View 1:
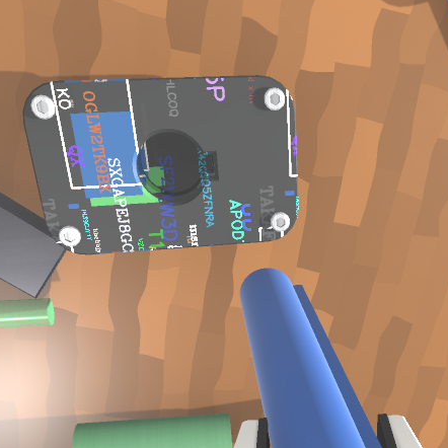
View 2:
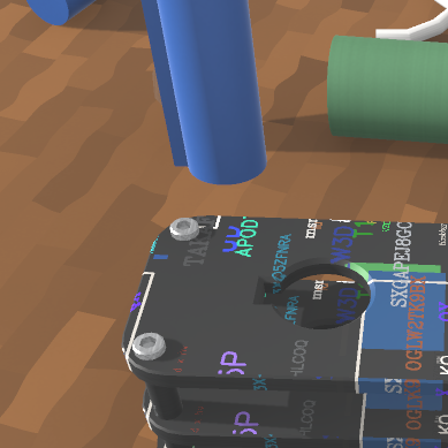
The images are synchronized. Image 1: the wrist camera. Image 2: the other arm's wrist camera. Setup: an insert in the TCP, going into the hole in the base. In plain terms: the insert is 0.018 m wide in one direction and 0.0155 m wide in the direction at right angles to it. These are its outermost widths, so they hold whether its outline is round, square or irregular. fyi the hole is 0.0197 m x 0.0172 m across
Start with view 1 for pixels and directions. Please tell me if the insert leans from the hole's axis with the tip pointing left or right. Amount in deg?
Right, 0.6 deg

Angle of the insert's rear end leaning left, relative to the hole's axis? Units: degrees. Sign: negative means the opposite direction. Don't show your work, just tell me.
0.6

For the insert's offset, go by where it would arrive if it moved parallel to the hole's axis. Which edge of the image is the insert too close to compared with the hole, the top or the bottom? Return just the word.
bottom

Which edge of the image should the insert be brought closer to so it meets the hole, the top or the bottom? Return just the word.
top

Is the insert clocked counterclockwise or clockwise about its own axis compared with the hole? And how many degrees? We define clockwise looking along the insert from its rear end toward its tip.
Clockwise, 0.3 deg

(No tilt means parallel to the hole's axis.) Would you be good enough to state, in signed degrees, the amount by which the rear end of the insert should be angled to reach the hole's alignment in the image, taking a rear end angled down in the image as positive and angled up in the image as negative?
-2.8°
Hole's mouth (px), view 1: (170, 168)
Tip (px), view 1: (266, 293)
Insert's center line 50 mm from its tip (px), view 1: (294, 379)
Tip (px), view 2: (227, 162)
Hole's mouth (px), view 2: (322, 292)
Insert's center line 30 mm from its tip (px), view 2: (205, 16)
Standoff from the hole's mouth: 1.4 mm
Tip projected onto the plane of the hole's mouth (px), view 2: (229, 168)
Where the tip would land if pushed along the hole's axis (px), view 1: (266, 292)

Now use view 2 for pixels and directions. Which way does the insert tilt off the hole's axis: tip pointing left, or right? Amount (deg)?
Left, 1.3 deg
